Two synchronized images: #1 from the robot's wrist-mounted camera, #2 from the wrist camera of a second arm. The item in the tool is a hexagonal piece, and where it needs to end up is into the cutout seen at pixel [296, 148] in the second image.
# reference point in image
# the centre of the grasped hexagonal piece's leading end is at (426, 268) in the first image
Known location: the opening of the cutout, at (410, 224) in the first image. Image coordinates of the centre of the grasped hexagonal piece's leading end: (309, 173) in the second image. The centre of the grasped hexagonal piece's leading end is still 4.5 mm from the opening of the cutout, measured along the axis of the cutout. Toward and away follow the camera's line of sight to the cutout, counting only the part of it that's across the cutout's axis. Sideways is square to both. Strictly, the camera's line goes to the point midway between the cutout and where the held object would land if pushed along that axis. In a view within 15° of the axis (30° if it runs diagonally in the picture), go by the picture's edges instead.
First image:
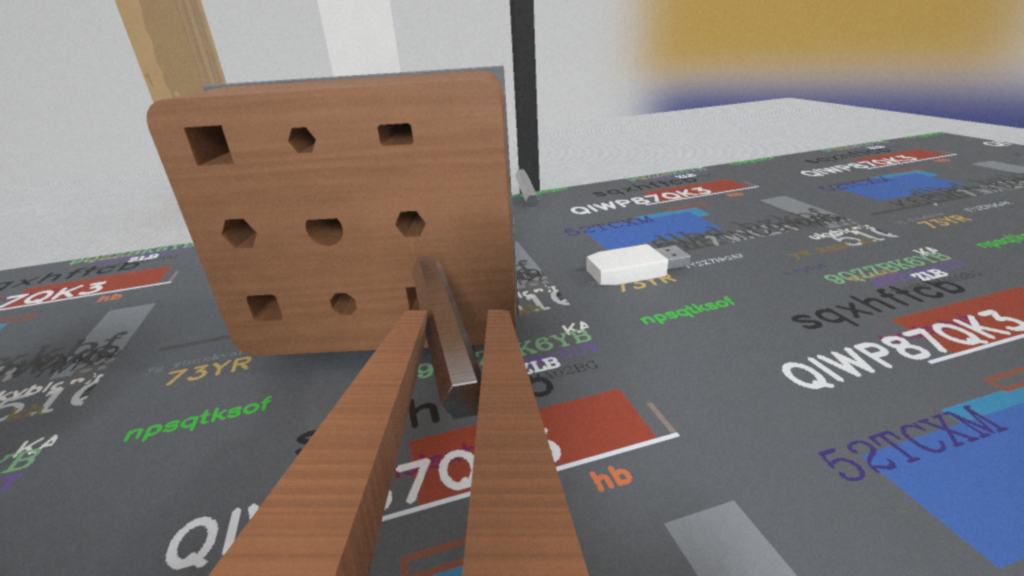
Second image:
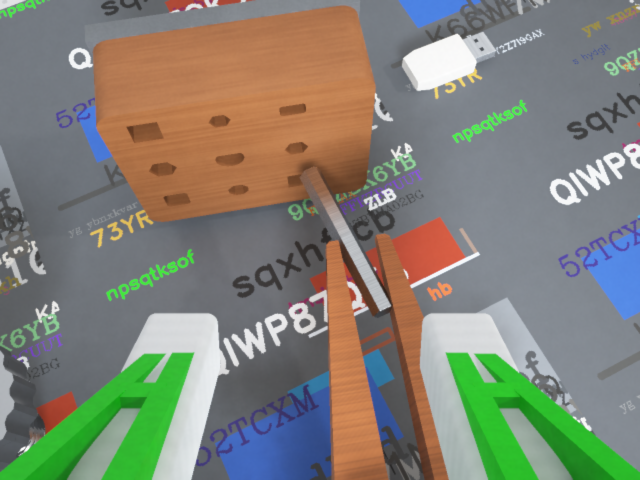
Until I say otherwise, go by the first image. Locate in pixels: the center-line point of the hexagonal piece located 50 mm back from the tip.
(456, 370)

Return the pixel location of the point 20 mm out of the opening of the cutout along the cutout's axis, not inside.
(394, 254)

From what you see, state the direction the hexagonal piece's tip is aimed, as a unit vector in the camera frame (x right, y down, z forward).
[-0.26, -0.41, 0.87]

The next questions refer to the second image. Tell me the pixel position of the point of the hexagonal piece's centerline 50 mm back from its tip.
(371, 288)

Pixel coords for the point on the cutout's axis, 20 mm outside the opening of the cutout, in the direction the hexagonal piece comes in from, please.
(305, 198)

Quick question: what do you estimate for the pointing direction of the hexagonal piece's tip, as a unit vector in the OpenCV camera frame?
[-0.42, -0.82, 0.39]

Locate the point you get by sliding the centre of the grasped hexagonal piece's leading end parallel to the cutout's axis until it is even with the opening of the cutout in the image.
(307, 162)

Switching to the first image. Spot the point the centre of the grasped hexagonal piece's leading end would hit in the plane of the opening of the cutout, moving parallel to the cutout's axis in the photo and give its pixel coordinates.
(429, 261)

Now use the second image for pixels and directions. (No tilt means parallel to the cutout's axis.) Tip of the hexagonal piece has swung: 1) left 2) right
1

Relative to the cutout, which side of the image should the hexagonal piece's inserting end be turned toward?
Right

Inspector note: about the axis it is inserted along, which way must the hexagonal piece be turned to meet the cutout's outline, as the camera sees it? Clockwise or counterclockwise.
counterclockwise

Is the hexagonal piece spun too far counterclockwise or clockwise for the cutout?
Clockwise

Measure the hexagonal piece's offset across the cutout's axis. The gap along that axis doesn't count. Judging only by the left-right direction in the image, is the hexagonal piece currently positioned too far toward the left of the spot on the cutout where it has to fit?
No

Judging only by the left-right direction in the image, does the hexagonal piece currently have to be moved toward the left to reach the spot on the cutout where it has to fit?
Yes

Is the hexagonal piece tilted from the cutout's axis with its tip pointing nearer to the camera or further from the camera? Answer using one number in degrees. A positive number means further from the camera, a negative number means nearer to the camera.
+0.7

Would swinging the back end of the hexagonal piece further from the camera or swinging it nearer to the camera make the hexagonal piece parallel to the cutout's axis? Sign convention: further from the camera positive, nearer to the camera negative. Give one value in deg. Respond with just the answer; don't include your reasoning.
+0.7

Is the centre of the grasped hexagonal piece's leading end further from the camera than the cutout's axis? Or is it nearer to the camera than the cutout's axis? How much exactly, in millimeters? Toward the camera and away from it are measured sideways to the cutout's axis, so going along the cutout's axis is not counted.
Further, 11.5 mm

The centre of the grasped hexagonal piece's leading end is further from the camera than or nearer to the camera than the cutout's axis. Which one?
Further
